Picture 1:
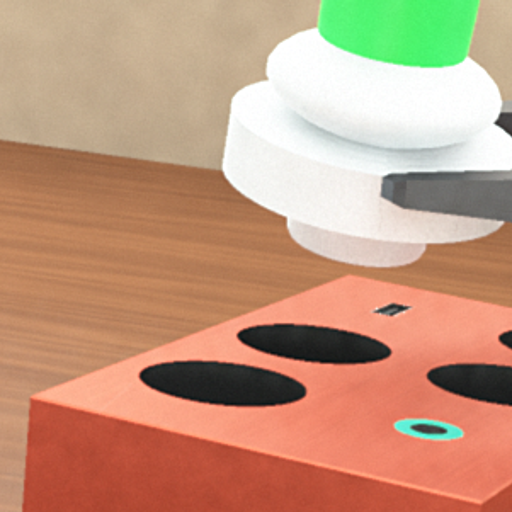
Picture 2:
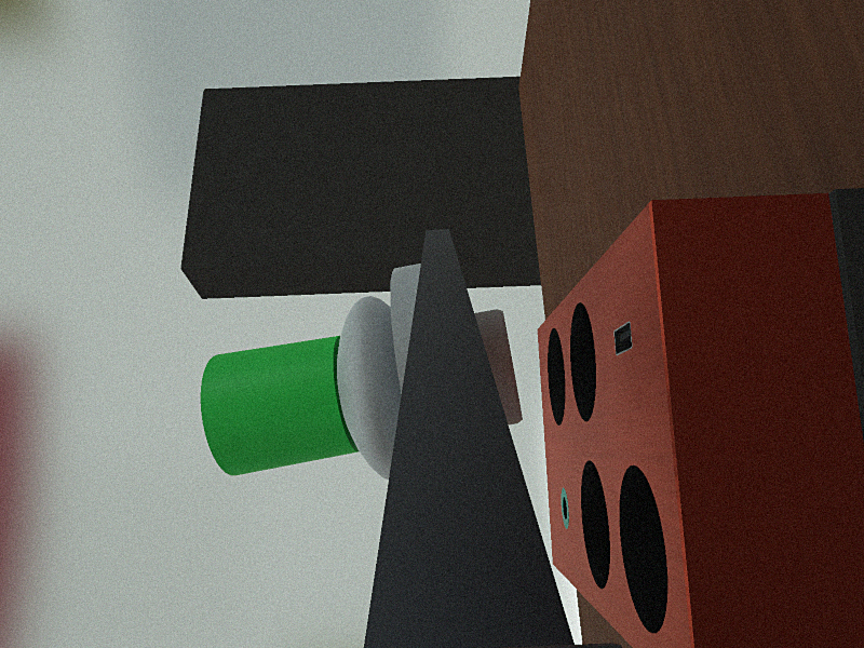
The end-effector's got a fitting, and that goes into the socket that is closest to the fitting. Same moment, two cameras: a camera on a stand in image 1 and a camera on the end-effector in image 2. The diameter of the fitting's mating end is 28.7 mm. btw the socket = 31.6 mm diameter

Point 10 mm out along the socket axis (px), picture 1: [319, 295]
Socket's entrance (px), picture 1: [314, 343]
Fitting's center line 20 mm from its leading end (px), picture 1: [372, 147]
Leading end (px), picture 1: [355, 240]
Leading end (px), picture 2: [512, 365]
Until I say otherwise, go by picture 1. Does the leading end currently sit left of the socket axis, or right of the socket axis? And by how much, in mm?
5.9 mm right
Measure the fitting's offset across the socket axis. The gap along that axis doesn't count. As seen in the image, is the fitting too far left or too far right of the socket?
Too far right
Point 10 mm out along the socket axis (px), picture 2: [544, 363]
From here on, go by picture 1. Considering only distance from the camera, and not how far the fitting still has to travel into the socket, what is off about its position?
It is too far from the camera
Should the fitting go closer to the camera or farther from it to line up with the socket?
Closer
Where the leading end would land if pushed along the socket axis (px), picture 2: [592, 361]
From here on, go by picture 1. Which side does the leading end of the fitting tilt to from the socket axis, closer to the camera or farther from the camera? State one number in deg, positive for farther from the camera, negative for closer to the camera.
9
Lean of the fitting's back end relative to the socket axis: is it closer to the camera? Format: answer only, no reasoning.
Yes
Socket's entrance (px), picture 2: [582, 361]
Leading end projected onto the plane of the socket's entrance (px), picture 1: [344, 334]
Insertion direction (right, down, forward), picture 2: [1.00, -0.04, 0.00]
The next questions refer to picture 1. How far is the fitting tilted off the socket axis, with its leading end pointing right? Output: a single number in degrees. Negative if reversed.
-4
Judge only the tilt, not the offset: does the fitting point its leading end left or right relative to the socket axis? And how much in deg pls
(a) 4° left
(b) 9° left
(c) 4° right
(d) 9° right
a
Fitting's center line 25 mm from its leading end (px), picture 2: [414, 382]
